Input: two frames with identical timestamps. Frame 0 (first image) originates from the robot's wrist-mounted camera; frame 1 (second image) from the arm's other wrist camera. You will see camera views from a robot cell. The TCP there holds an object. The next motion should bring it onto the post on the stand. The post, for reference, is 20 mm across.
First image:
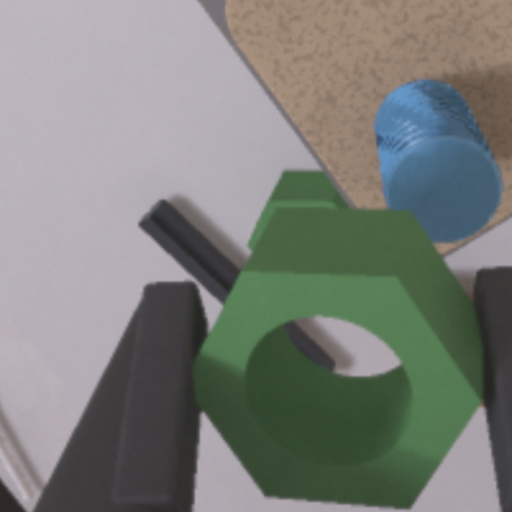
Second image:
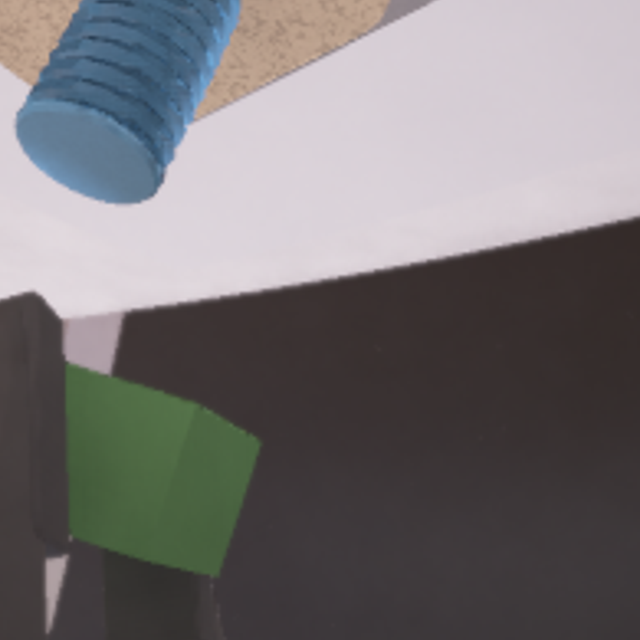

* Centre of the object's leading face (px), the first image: (350, 311)
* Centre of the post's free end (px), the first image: (444, 192)
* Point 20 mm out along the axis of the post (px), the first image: (463, 255)
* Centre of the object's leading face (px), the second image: (112, 393)
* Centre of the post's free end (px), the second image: (84, 159)
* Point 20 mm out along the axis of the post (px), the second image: (9, 301)
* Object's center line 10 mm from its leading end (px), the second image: (84, 473)
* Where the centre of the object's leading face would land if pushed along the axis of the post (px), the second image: (180, 243)
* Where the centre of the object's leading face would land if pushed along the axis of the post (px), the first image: (346, 234)
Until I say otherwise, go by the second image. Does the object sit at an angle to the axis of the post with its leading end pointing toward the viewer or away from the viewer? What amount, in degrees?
9° toward
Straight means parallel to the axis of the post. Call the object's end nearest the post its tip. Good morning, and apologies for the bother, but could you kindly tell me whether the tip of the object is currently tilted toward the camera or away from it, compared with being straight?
Toward
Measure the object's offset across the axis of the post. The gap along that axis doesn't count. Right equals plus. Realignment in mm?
-15.2 mm
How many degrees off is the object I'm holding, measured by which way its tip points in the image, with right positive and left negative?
-6°
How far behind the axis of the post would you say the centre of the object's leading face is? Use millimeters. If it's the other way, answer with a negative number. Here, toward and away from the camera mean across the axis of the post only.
9.1
